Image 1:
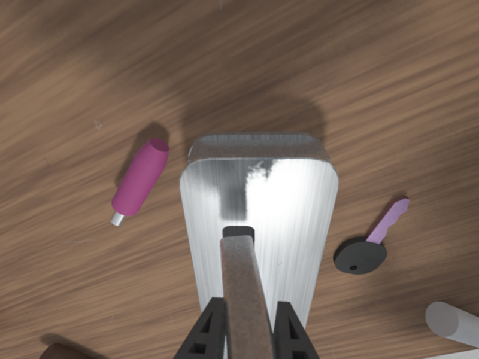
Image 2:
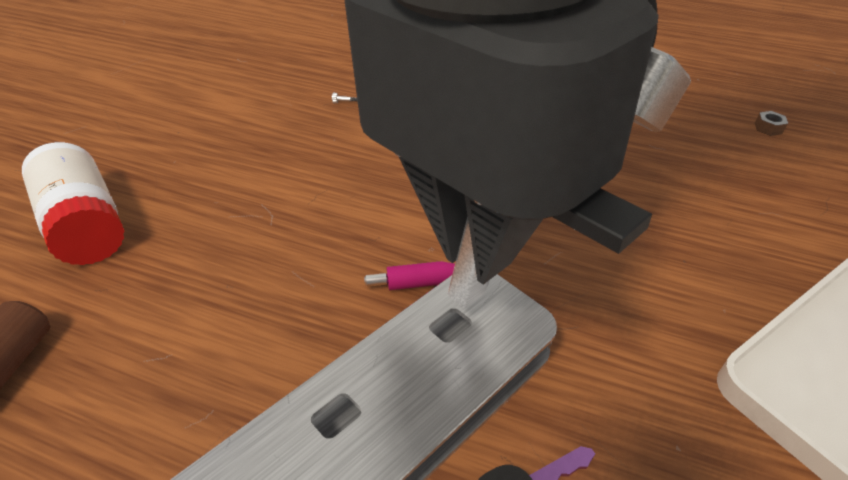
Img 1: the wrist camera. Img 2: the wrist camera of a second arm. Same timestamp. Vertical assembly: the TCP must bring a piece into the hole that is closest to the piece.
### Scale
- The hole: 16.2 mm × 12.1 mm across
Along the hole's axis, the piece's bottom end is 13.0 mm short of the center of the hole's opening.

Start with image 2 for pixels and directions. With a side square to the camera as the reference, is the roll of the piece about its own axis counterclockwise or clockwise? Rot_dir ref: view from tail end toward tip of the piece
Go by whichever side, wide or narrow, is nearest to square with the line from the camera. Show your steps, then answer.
Across its tip, its midline runs from [458, 284] to [475, 300]
Square to the camera, that would run from [454, 288] to [478, 295]
So it's rolled about 31° clockwise
Final answer: clockwise
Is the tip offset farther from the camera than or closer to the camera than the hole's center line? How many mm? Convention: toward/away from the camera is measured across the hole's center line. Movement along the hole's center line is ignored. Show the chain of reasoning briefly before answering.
Image 2: tip at [466, 292], hole at [450, 325]
Image 1: tip at [236, 252], hole at [238, 241]
Let g be the gap along the axis, d the offset away from image 2's camera, and s the offset to the right in image 2
s ≈ 5.4 mm
In image 2 it looks 13.4 mm out along the axis: 0.61 g + 0.79 d - 0.02 s = 13.4
In image 1 it looks 3.5 mm out along the axis: 0.73 g - 0.51 d - 0.45 s = 3.5
Solving: g = 13.0 mm, d = 7.0 mm
Final answer: farther, 7.0 mm
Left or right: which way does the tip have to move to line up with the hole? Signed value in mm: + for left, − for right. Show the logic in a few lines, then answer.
Tip at [466, 292], hole at [450, 325]
Gap along the axis ≈ 13.0 mm
Pushed straight in, it lands at [464, 312]
Its miss has a component of 13.1 px right
Scale that way ≈ 2.44 px/mm
Offset = 13.1 / 2.44 = 5.4 mm
Final answer: 5.4
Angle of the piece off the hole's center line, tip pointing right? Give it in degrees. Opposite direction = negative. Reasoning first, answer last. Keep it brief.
Tip at [466, 292]
10 mm back along its center line: [471, 276]
If it were straight, that would be at [468, 275]
The difference has a component of 3.1 px right
At about 2.6 px/mm, that's 3.1 / 2.6 = 1.2 mm
Its tail end leans asin(1.2 / 10) = 7° that way, so its tip points left
Final answer: -7
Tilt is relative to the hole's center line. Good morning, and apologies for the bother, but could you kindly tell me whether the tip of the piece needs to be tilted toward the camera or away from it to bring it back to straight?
Toward
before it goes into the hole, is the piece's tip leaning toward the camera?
no
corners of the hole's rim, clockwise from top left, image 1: [221, 225], [255, 225], [254, 255], [223, 255]
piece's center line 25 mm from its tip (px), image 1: [247, 333]
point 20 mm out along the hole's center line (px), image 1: [237, 289]
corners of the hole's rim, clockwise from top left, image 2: [426, 327], [453, 305], [474, 322], [447, 345]
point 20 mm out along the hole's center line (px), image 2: [452, 292]
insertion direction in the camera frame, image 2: [-0.02, 0.72, 0.70]
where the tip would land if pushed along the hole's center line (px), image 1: [237, 224]
